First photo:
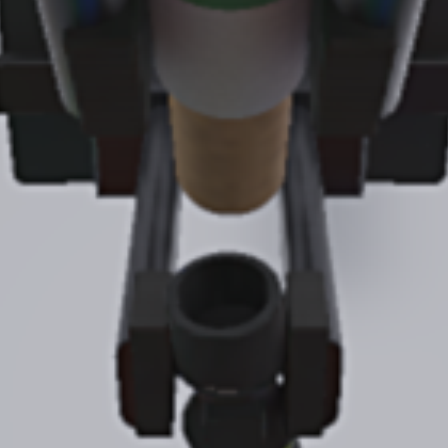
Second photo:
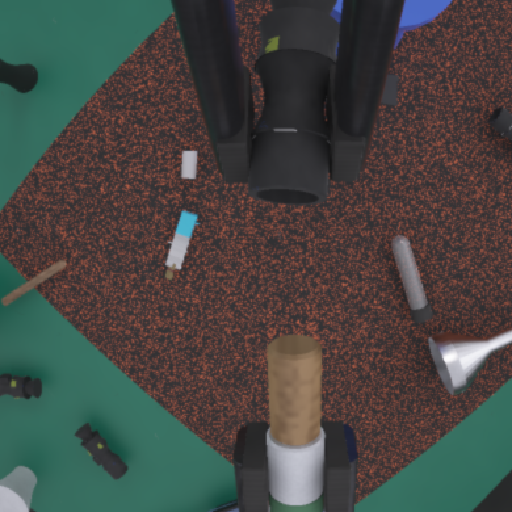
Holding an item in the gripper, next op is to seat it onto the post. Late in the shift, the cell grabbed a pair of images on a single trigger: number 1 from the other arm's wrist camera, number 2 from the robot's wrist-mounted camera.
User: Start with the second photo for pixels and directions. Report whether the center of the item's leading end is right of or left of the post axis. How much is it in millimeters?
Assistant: left, 1.0 mm
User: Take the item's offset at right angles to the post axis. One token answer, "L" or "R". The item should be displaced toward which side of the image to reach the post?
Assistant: R
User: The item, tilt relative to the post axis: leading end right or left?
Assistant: left
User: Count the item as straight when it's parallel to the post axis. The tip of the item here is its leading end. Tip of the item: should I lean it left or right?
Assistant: Right.
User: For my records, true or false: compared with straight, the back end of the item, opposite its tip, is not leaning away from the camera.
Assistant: False
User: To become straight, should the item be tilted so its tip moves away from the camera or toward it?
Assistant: It should be tilted so its tip moves away from the camera.
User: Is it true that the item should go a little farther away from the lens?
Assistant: No
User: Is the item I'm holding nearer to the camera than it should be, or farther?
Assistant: It's farther than it should be.
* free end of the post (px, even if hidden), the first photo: (230, 171)
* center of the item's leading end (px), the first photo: (223, 292)
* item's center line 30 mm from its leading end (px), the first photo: (240, 420)
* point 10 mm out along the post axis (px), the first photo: (230, 208)
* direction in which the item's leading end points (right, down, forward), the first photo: [-0.08, -0.59, -0.80]
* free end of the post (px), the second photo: (294, 344)
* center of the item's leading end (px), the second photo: (287, 196)
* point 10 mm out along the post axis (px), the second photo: (293, 302)
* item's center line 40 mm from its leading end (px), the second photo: (299, 31)
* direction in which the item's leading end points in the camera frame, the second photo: [-0.07, 1.00, -0.02]
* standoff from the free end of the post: 32.2 mm
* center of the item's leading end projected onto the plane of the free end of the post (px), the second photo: (289, 340)
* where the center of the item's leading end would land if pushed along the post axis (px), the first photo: (221, 188)
